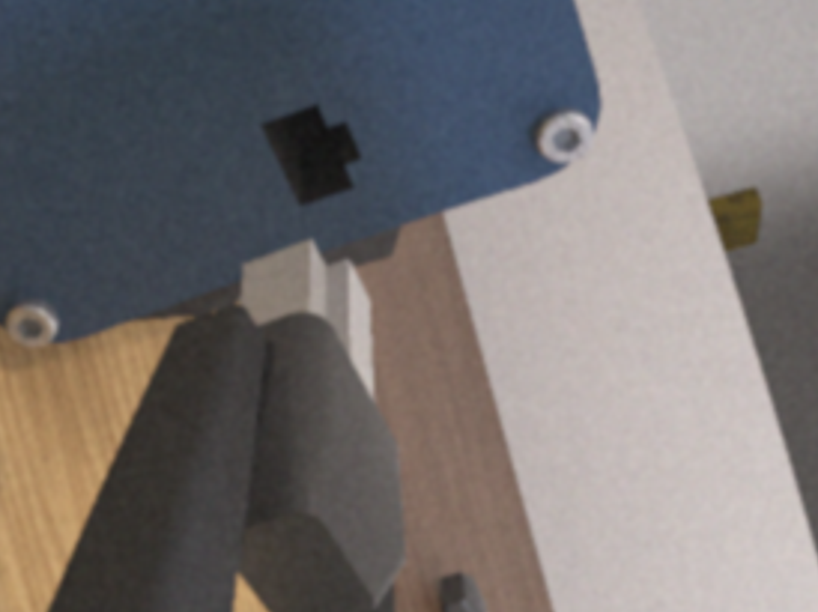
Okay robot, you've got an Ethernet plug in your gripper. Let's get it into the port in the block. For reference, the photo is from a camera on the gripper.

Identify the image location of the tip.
(303, 298)
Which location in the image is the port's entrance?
(308, 156)
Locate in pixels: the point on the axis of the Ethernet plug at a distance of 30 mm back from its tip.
(300, 537)
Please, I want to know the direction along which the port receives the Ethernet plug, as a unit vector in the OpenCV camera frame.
[-0.14, -0.72, 0.68]
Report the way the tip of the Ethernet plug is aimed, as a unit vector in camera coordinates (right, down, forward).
[-0.14, -0.72, 0.68]
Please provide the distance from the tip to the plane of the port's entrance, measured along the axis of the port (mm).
32.9 mm
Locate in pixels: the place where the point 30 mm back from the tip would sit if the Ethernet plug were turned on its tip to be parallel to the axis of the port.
(300, 537)
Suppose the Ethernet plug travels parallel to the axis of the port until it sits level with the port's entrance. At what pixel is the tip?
(309, 129)
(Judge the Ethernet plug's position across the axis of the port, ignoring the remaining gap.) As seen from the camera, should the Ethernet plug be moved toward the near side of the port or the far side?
far
